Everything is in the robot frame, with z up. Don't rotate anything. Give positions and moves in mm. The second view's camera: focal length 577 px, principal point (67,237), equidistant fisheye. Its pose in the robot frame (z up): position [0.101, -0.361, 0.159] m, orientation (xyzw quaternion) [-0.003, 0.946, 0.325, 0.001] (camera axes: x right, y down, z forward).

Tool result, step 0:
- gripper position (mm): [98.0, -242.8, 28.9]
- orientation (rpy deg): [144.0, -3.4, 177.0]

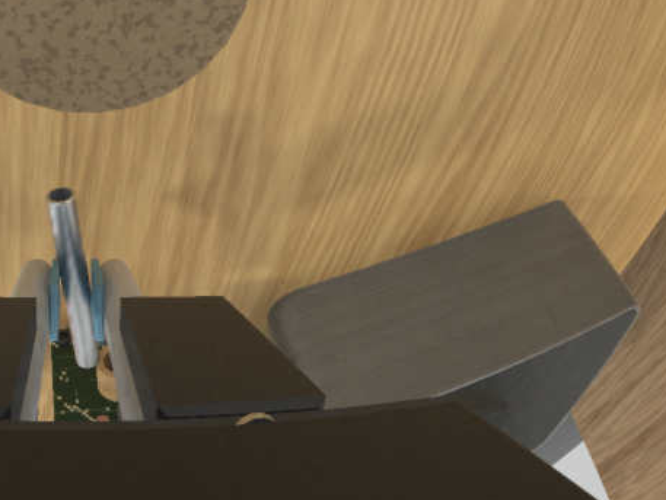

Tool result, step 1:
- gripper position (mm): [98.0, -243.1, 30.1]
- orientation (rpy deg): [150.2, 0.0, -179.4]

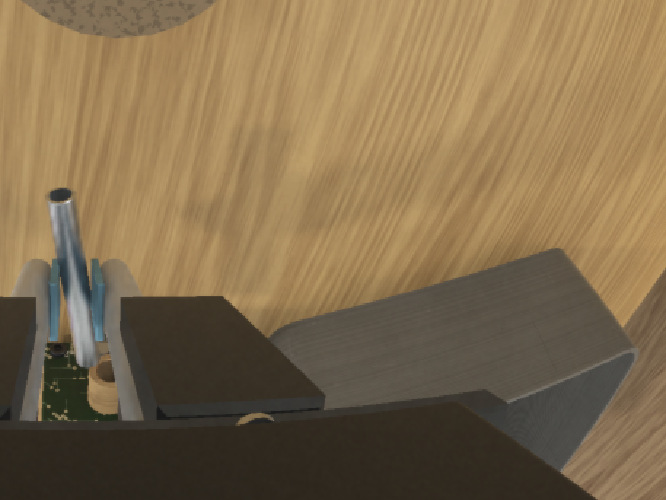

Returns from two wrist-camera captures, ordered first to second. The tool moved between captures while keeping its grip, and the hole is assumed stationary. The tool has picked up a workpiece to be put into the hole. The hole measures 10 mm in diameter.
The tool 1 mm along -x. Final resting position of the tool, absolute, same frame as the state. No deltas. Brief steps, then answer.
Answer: Now at [98.0, -243.1, 30.1]
Move by [-1.0, 0.0, 0.0]
x: 98.0 - 1.0 = 97.0
y: -243.1 + 0.0 = -243.1
z: 30.1 + 0.0 = 30.1
Final answer: [97.0, -243.1, 30.1]
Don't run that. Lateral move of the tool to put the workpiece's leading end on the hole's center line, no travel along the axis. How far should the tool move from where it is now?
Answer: [-8.0, -0.1, -0.3]
